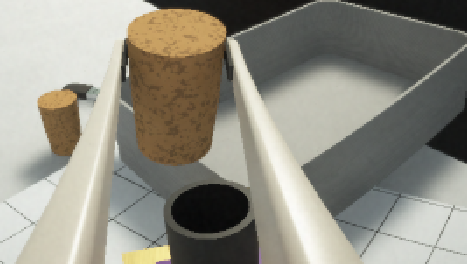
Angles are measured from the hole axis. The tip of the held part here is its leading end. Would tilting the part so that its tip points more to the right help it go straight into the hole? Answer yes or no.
yes
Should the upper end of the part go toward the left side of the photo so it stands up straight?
Yes
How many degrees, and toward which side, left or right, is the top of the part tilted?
6 degrees, right
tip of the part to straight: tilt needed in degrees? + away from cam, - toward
-7°
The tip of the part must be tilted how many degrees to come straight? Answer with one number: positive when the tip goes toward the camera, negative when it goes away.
+7°
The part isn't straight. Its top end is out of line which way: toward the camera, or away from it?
toward
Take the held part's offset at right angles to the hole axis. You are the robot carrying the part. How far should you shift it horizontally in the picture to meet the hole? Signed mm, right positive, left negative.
+9.7 mm
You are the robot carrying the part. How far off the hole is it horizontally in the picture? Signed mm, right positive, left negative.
-9.7 mm
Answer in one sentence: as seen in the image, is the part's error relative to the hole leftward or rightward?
Its error is leftward.
